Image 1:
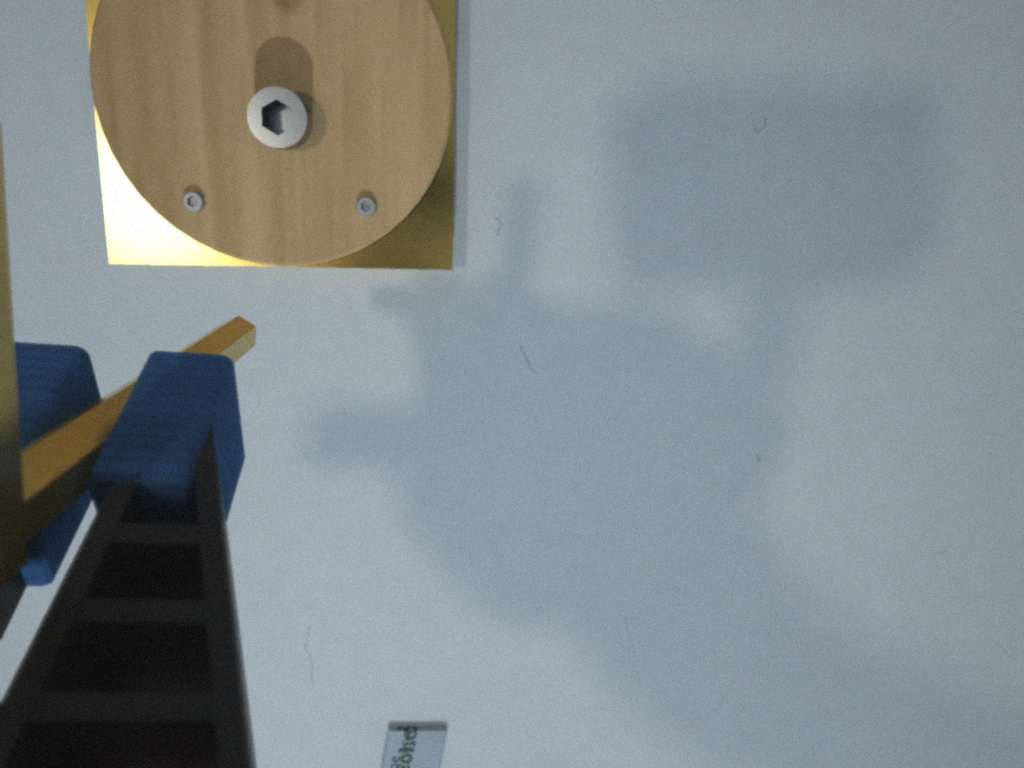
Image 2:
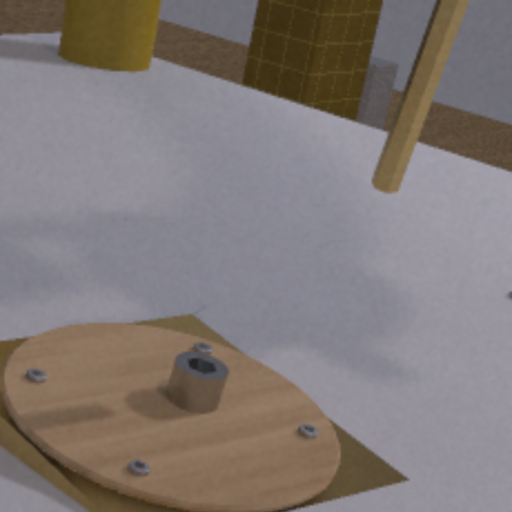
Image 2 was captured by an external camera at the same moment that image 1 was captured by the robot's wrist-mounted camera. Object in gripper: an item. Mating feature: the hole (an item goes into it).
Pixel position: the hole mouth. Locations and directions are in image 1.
[277, 117]
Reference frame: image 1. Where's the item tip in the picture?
[239, 333]
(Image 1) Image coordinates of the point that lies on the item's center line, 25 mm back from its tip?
[197, 364]
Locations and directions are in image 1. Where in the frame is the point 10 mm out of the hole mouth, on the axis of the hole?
[268, 112]
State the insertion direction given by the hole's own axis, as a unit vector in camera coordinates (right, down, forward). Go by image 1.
[-0.12, -0.24, 0.96]
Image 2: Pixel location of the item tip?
[383, 188]
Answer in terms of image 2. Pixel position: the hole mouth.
[202, 365]
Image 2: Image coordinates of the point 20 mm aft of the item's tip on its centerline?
[415, 102]
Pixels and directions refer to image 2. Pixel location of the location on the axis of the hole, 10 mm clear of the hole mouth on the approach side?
[213, 326]
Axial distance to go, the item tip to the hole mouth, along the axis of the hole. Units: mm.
41 mm
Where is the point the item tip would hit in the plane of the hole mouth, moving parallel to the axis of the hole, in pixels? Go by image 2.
[327, 346]
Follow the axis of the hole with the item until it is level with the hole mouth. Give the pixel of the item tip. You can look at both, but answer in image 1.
[279, 302]
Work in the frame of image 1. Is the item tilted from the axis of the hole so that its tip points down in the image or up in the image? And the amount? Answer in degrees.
0.0 degrees
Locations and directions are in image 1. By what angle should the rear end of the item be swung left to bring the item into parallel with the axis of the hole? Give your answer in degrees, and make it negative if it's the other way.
-0.8
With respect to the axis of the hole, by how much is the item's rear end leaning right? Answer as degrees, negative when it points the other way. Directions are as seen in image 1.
-0.8
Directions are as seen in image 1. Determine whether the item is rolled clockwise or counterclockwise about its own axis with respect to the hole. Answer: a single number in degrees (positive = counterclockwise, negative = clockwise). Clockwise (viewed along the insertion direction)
-3.5
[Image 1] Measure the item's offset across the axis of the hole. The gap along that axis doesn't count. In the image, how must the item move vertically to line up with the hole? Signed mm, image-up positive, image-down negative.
+40 mm
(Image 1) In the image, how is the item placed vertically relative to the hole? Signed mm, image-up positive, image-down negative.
-40 mm
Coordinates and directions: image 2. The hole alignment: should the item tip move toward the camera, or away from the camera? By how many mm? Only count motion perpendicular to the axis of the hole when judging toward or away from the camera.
30 mm toward
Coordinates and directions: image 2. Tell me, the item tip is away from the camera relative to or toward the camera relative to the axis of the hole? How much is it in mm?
30 mm away
